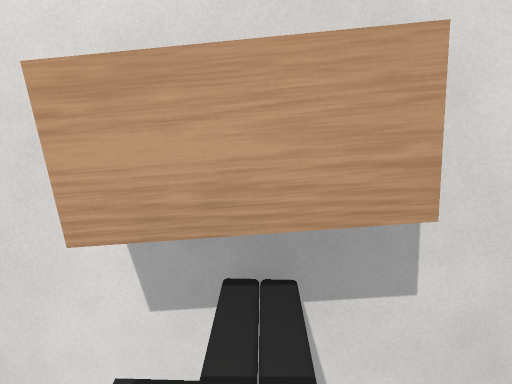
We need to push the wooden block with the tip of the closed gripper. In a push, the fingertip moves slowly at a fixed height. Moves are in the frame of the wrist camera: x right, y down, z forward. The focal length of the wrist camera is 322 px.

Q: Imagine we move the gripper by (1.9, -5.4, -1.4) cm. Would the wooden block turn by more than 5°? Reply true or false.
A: true
